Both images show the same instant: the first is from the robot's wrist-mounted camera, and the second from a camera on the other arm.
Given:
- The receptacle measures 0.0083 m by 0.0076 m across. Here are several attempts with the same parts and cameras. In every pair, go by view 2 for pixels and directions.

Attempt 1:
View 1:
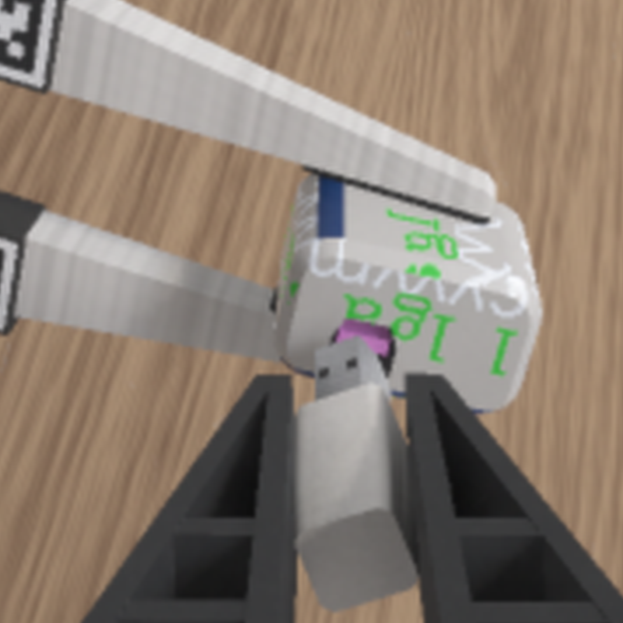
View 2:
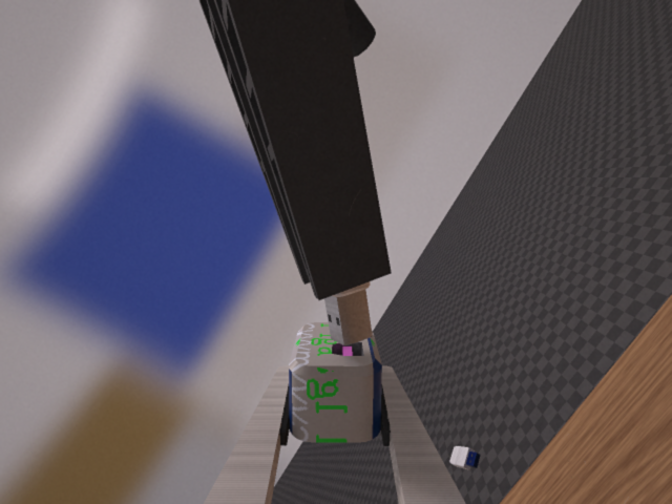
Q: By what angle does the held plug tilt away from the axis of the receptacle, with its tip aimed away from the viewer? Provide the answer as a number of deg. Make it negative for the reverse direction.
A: 1
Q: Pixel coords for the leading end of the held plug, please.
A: [350, 337]
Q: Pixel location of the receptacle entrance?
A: [347, 348]
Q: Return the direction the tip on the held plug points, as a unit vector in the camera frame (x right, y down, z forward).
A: [0.15, 0.98, 0.15]
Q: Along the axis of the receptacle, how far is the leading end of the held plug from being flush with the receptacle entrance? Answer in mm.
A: 4 mm

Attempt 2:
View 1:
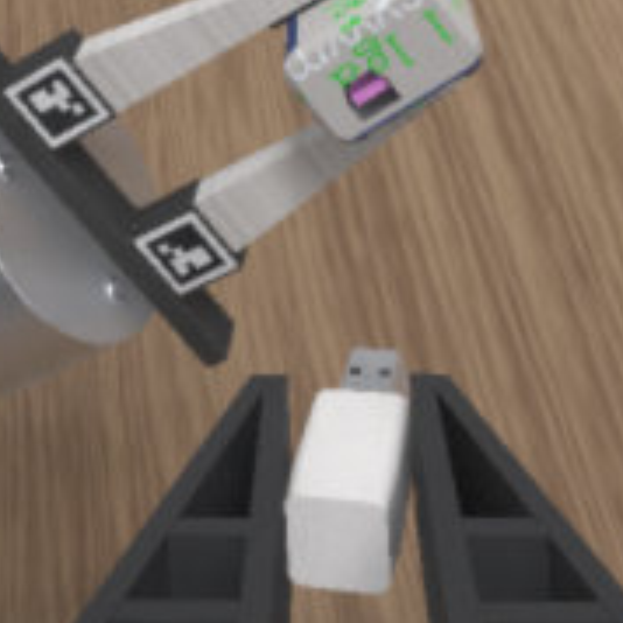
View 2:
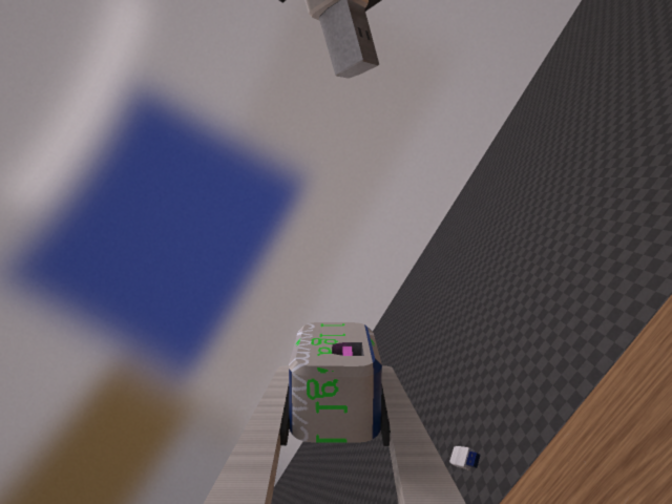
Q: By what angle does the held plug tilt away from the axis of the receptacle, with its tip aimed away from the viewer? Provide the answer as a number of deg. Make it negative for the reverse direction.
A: 2
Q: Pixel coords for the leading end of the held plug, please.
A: [356, 70]
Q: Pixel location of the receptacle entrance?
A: [347, 348]
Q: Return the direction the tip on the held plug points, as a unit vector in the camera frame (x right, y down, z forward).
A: [0.29, 0.94, 0.16]
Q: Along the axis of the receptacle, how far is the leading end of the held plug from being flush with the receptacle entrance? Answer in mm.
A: 63 mm

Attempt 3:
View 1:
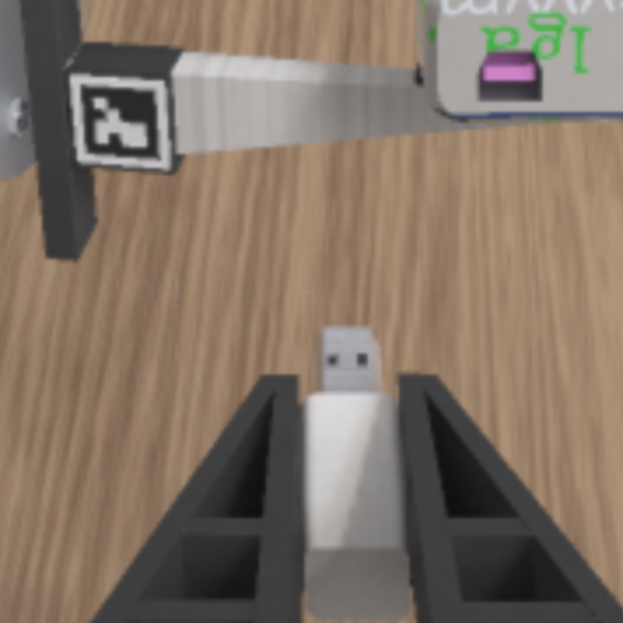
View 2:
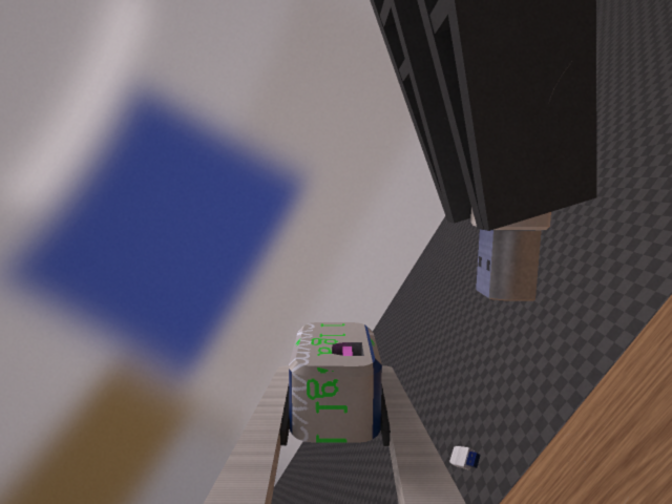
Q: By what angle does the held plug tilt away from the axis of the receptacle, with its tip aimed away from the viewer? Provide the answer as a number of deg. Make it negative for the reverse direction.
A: 0
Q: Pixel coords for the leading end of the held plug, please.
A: [502, 295]
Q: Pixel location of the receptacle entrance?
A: [347, 348]
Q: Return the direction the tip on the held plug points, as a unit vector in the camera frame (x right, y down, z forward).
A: [0.00, 0.99, 0.15]
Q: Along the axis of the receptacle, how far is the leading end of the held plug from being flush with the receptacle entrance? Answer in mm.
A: 20 mm

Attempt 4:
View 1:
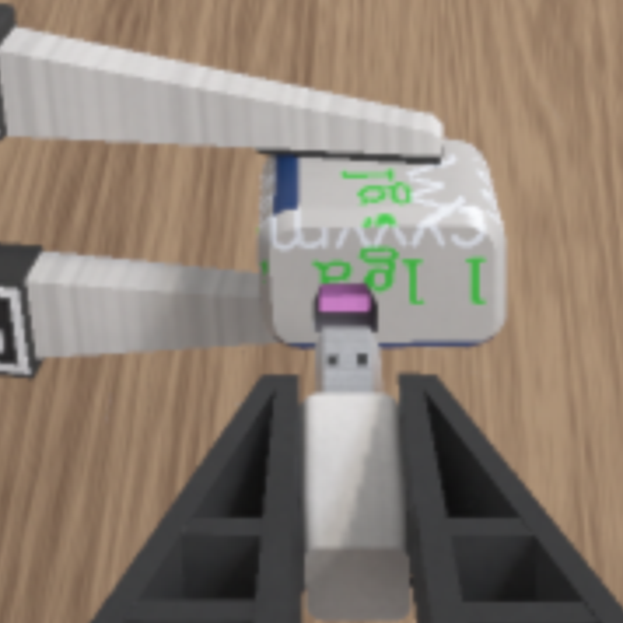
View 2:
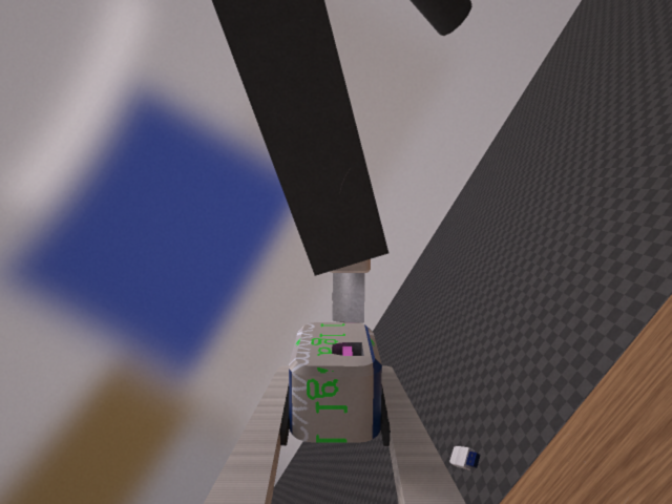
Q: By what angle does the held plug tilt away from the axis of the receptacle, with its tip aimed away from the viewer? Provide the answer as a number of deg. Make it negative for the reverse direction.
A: 0
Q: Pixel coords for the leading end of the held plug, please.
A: [347, 317]
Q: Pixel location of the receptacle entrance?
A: [347, 348]
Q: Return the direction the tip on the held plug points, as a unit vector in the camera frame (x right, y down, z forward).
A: [0.00, 0.99, 0.15]
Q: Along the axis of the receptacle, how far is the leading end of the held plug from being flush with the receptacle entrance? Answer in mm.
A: 8 mm

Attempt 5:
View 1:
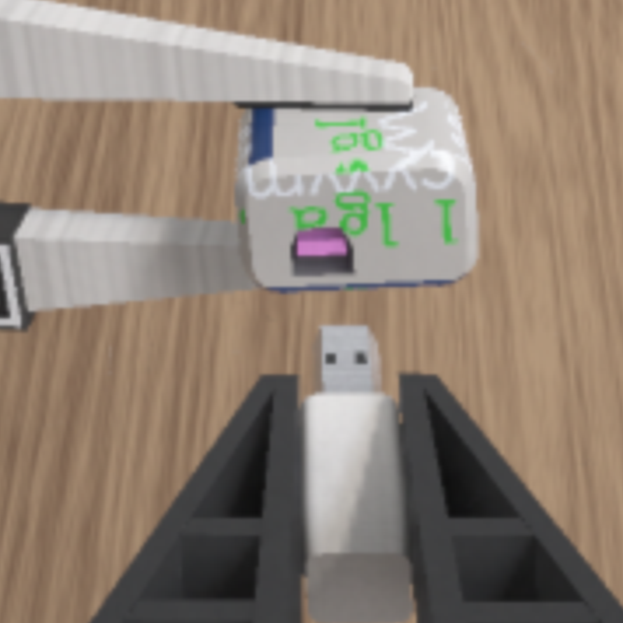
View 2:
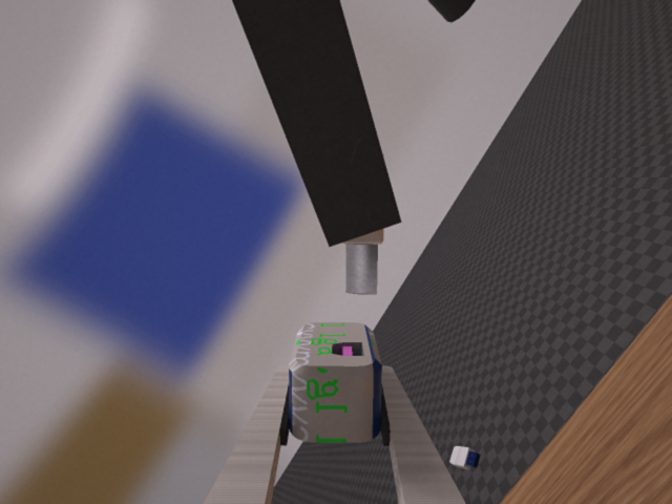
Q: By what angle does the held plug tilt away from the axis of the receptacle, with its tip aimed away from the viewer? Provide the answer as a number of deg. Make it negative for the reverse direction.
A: 0
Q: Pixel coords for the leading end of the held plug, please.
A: [360, 290]
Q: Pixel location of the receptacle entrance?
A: [347, 348]
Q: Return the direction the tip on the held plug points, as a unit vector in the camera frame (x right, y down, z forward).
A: [0.00, 0.99, 0.15]
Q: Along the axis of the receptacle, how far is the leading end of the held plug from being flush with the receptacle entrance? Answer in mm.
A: 14 mm
